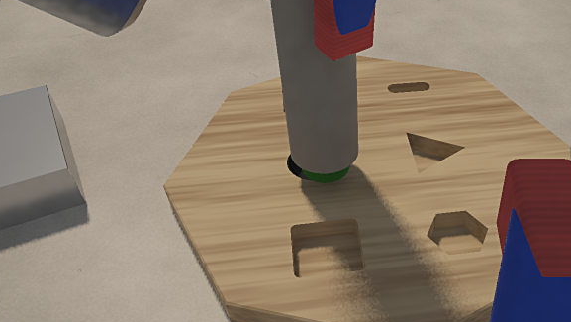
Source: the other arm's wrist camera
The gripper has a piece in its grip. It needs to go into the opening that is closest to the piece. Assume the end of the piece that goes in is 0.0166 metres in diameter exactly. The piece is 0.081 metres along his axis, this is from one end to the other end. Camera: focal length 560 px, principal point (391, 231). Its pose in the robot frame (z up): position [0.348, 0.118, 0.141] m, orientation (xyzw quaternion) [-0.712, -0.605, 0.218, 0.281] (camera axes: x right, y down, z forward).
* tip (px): (326, 167)
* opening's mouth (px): (315, 161)
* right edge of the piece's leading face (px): (349, 165)
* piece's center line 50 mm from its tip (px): (315, 30)
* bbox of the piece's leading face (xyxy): [302, 152, 349, 183]
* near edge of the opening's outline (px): (317, 179)
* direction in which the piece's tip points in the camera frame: [-0.03, 0.66, 0.75]
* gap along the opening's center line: 2.3 mm
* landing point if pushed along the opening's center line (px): (326, 172)
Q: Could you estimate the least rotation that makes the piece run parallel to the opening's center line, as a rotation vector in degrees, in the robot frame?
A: [0, 0, 0]
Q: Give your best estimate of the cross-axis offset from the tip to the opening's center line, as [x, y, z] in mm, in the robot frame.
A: [-6.3, -3.1, 0.0]
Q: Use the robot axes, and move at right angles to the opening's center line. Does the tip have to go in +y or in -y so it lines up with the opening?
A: -y
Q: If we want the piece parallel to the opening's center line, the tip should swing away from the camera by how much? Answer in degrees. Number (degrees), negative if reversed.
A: 0
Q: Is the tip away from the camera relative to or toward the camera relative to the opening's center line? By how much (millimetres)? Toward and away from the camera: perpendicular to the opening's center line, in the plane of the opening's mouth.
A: toward, 6.2 mm
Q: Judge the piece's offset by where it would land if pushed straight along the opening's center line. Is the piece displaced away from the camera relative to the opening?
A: No
